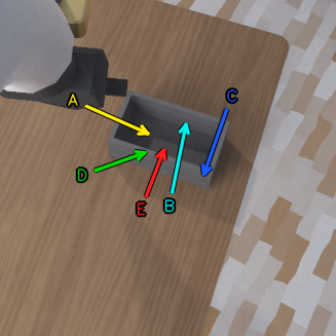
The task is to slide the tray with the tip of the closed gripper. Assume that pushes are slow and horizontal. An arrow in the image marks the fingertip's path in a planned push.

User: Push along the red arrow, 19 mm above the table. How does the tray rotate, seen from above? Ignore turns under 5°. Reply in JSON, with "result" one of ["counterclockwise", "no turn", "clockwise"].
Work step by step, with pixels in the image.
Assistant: The push goes from (146, 196) to (163, 150).
In the image, it goes mostly up.
The center of mass is at (168, 140).
The push's line passes through the center of mass.
Pushing up, through the center of mass, slides it with almost no turn.
Answer: {"result": "no turn"}
